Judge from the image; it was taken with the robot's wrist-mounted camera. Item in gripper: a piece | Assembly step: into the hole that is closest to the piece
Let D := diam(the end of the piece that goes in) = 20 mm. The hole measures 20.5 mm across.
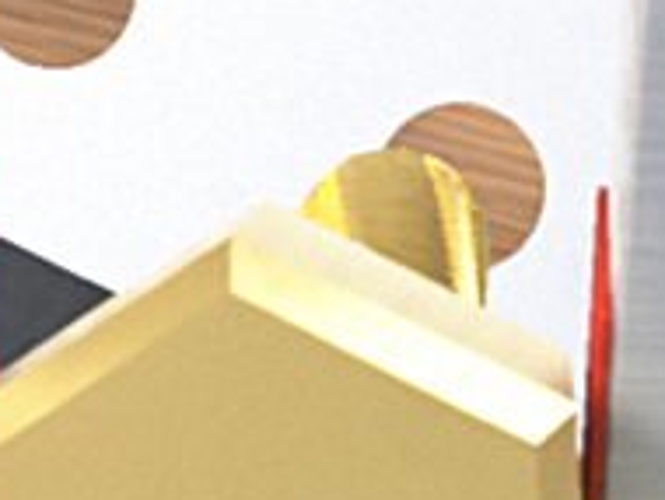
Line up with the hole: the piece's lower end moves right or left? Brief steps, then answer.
Tip at x=392, y=243, hole at x=459, y=189
Gap along the axis ≈ 37.7 mm
Pushed straight in, it lands at x=408, y=191
Its miss has a component of 51.4 px left
Scale that way ≈ 8.5 px/mm
Offset = 51.4 / 8.5 = 6.0 mm
Final answer: right
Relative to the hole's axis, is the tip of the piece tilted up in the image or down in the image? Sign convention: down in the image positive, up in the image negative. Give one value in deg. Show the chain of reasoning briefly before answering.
Tip at x=392, y=243
50 mm back along its center line: x=360, y=332
If it were straight, that would be at x=360, y=344
The difference has a component of 11.6 px up in the image
At about 12.29 px/mm, that's 11.6 / 12.29 = 0.9 mm
Its tail end leans asin(0.9 / 50) = 1° that way, so its tip points down in the image
Final answer: 1
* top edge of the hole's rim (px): x=459, y=101
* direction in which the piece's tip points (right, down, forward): [0.00, -0.29, 0.96]
